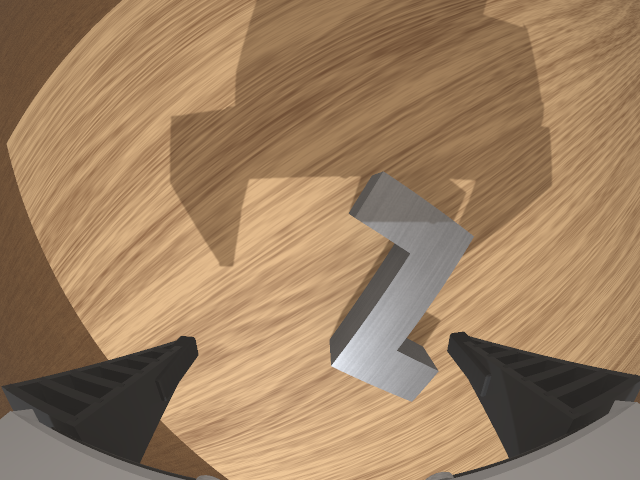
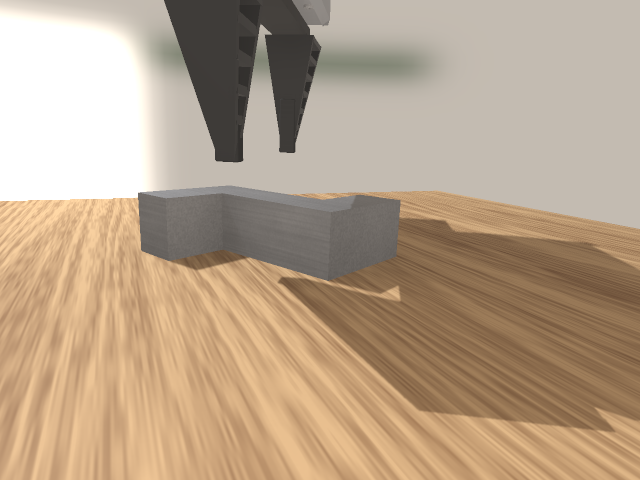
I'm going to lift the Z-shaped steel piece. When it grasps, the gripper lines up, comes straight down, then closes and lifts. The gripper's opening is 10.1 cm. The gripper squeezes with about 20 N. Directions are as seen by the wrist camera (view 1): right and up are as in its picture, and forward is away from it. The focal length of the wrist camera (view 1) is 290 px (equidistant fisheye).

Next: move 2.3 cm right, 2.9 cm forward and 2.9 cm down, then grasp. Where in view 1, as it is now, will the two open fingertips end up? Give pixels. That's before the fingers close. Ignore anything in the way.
(268, 381) and (459, 369)

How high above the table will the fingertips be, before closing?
1.7 cm

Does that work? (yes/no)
no

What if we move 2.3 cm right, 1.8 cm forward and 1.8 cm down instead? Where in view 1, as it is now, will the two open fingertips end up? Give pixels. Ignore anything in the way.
(263, 372) and (470, 359)

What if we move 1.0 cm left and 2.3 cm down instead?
(183, 391) and (419, 394)

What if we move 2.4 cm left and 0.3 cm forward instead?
(151, 338) and (389, 345)

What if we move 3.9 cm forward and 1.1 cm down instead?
(227, 340) and (416, 337)

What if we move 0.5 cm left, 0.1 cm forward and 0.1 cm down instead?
(187, 346) and (436, 344)

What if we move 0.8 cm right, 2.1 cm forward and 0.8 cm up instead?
(230, 316) and (447, 311)
